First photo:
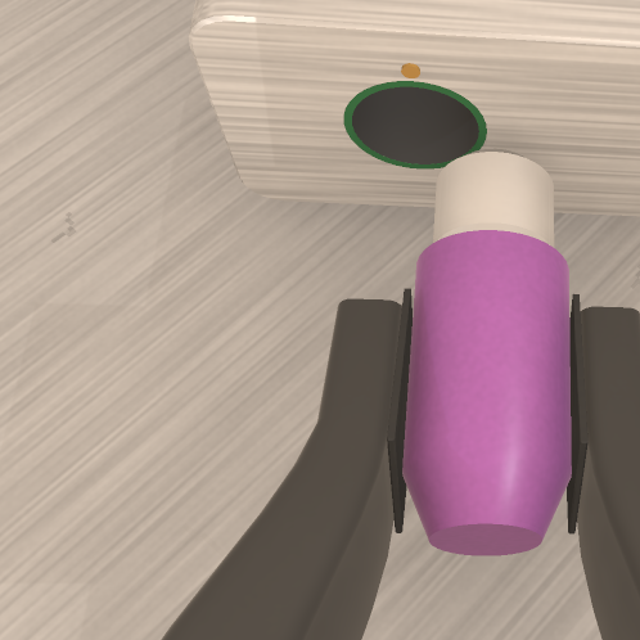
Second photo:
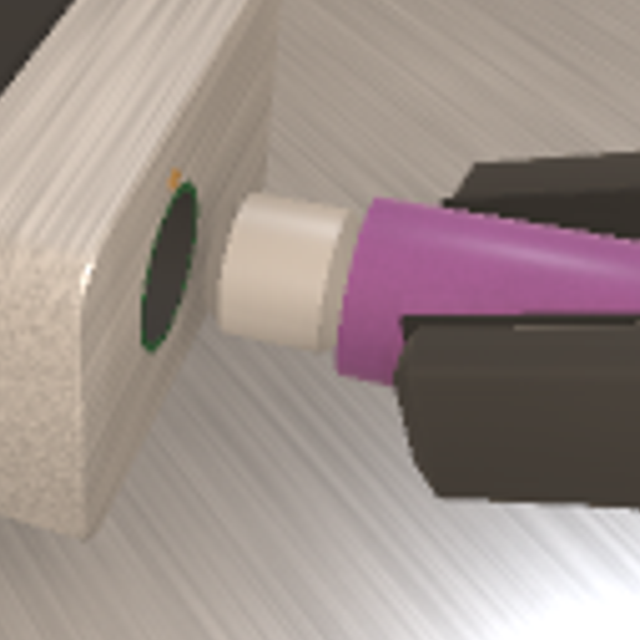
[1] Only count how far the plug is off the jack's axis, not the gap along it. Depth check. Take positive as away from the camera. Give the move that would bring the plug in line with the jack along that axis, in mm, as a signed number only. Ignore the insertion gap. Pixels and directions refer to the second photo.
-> -10.8

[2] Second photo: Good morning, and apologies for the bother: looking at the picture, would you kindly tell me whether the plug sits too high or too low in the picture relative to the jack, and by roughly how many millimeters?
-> Too high, by 1.9 mm

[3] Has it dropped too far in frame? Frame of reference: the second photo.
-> No

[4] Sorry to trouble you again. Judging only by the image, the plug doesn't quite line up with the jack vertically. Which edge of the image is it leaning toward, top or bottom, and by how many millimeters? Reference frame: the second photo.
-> Top, 1.9 mm

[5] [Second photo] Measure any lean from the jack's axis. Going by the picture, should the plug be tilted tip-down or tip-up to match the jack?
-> tip-up

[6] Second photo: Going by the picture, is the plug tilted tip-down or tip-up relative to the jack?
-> tip-down
